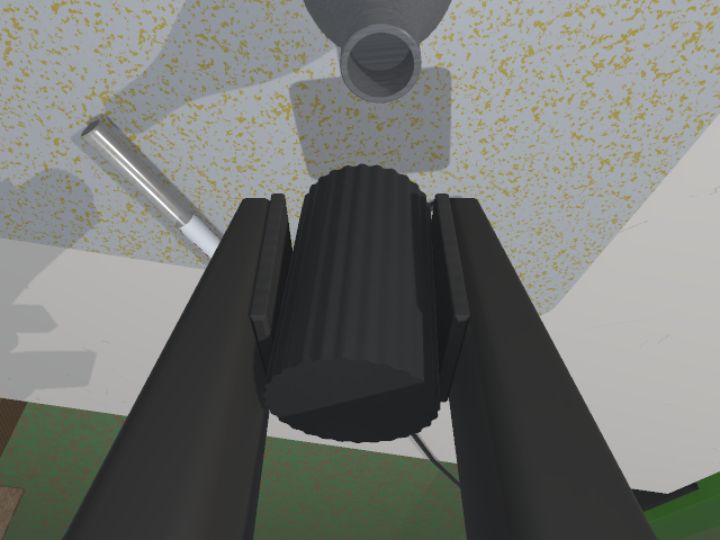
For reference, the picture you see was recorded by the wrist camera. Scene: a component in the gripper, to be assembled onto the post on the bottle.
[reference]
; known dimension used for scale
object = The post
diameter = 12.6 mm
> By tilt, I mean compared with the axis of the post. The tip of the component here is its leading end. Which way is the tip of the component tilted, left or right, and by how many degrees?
Right, 3 degrees
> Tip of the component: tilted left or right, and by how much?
Right by 3°
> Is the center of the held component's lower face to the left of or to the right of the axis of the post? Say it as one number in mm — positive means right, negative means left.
-2.3
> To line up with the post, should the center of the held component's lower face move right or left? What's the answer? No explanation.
right
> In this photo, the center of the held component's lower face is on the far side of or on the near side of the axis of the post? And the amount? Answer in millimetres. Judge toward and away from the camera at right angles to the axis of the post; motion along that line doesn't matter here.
far side, 9.7 mm
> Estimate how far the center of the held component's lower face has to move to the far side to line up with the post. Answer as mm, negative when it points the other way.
-9.7
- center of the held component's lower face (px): x=366, y=217
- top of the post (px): x=380, y=66
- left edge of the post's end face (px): x=339, y=67
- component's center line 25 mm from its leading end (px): x=353, y=378
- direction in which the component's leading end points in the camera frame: [0.06, -0.74, 0.67]
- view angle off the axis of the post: 26°
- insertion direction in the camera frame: [0.01, -0.74, 0.67]
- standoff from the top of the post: 23.7 mm
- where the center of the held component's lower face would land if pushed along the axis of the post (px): x=366, y=122
